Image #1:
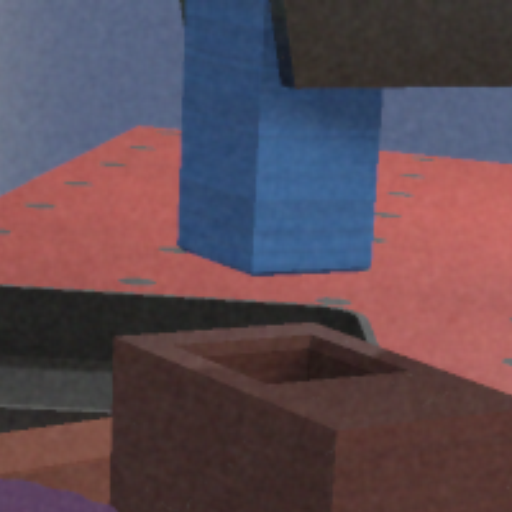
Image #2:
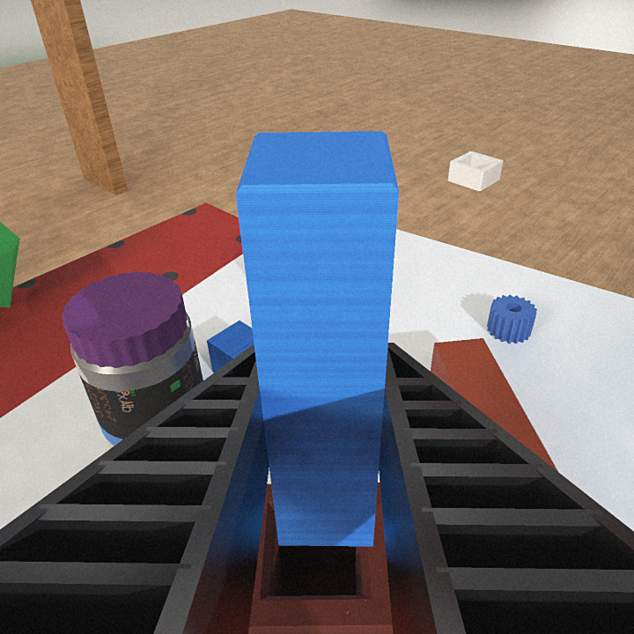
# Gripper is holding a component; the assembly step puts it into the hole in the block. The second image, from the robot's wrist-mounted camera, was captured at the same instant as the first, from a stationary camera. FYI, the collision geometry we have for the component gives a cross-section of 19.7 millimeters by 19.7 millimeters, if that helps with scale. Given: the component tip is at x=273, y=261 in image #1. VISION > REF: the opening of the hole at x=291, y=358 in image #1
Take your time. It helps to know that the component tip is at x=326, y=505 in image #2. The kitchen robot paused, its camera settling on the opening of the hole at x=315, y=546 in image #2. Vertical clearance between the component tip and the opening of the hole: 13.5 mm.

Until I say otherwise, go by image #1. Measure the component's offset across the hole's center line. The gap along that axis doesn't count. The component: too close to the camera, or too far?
Too far
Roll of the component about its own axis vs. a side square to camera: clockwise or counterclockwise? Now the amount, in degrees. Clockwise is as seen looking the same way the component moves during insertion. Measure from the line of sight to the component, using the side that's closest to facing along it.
counterclockwise, 33 degrees
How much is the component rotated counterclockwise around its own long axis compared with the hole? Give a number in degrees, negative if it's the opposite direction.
-2
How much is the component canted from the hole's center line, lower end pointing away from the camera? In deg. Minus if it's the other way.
0
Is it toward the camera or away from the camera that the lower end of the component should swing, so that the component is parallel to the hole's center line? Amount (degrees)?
0 degrees
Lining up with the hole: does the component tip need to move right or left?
right
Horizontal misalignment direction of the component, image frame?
left
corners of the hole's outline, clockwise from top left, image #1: x=188, y=346, x=309, y=337, x=394, y=369, x=271, y=380
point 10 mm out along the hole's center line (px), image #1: x=295, y=289
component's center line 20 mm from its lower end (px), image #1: x=281, y=117
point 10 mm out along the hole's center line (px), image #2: x=314, y=522
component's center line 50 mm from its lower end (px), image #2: x=322, y=334
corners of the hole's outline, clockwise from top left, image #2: x=273, y=507, x=357, y=506, x=363, y=591, x=267, y=592
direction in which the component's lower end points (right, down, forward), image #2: [0.02, 0.80, 0.60]
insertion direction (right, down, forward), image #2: [0.02, 0.80, 0.60]
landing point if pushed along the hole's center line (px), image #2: x=327, y=538
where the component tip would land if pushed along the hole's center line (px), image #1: x=269, y=354
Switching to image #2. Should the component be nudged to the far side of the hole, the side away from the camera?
No
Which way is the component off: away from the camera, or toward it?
away
